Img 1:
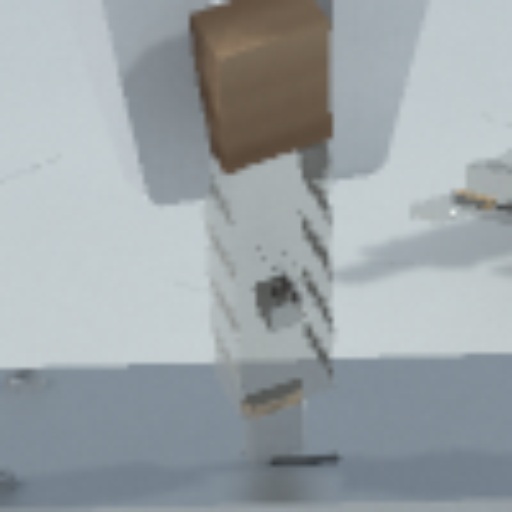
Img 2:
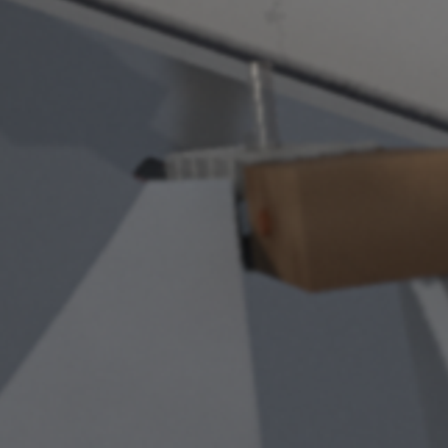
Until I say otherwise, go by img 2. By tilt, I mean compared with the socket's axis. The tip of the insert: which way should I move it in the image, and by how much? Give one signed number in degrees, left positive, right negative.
-10°
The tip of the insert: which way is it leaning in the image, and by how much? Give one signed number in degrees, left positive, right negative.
10°
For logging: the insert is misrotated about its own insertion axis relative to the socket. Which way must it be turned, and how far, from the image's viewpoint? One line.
clockwise 24 degrees
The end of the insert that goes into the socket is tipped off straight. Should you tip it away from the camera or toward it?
toward
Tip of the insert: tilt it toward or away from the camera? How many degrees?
Toward, 30°
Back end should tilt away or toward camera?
away
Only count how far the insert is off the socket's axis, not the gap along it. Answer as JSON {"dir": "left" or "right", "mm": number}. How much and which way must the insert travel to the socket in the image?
{"dir": "left", "mm": 2.3}
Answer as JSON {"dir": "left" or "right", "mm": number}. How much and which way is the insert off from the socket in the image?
{"dir": "right", "mm": 2.3}
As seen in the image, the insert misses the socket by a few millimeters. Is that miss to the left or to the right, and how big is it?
To the right, 2.3 mm
